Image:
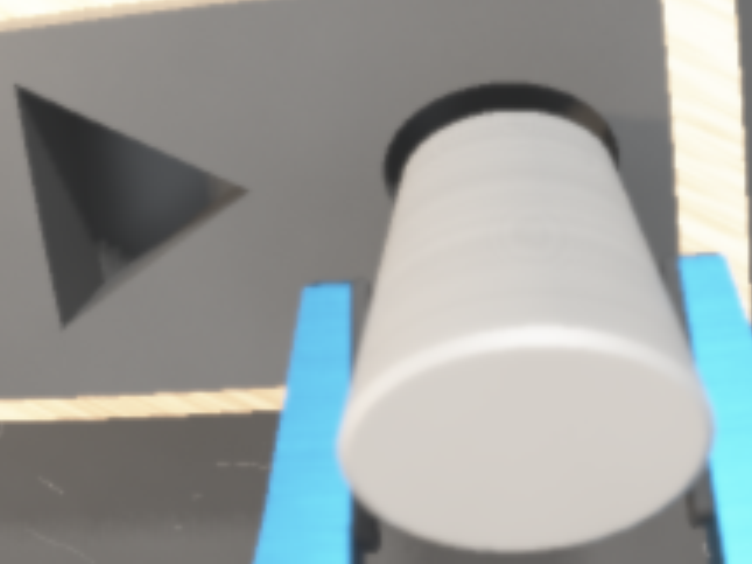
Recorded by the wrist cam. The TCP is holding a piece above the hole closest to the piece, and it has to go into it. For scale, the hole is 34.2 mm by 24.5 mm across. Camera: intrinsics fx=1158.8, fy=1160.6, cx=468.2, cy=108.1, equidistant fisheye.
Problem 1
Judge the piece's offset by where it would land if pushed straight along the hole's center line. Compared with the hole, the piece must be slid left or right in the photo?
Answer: Left
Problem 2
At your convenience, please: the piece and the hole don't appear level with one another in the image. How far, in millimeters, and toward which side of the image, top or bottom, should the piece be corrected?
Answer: Toward the top, 1.4 mm
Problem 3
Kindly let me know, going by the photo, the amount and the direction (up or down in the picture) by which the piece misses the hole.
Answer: Down, 1.4 mm
